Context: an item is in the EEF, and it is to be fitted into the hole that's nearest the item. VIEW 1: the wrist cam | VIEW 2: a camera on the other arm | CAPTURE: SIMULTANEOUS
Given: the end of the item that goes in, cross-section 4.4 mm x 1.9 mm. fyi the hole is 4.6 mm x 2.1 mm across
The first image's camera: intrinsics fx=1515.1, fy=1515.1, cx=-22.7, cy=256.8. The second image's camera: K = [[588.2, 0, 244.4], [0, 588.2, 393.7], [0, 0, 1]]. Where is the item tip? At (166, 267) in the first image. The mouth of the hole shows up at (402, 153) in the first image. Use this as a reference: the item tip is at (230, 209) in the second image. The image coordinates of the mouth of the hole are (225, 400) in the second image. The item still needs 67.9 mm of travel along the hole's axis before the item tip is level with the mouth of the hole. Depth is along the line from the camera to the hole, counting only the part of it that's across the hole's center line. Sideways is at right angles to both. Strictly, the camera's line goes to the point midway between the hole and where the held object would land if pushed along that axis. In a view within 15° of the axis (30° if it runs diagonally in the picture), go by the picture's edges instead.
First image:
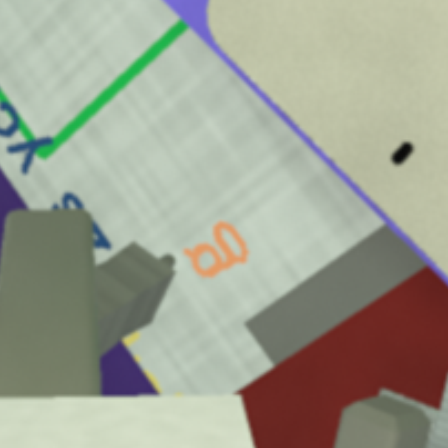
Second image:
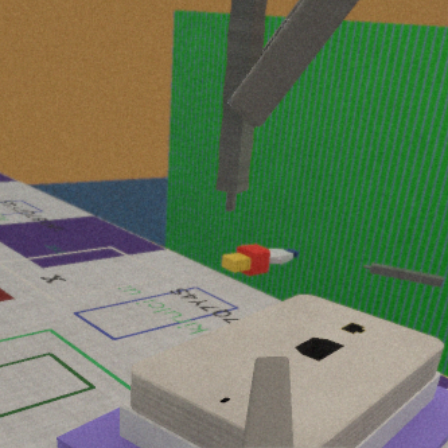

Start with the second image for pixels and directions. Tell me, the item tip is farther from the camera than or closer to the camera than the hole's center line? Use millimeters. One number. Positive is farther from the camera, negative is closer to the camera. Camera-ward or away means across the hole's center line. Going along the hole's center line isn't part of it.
0
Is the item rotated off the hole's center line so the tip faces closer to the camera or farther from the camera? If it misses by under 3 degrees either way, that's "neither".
neither
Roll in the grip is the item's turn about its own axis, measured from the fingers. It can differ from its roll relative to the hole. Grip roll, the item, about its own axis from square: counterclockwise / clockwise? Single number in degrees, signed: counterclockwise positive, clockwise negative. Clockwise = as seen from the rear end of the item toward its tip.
-26.1
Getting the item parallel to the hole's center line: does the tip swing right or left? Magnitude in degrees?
0.0 degrees
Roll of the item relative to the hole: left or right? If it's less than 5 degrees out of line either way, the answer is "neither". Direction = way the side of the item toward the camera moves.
Right
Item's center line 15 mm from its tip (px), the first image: (105, 305)
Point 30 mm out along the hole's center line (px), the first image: (322, 201)
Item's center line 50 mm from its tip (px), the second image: (247, 19)
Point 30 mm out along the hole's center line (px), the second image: (232, 324)
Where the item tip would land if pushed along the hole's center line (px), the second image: (213, 398)
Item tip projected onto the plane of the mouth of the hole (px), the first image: (376, 146)
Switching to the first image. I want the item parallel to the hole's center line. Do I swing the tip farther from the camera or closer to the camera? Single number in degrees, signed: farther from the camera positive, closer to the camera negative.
1.1
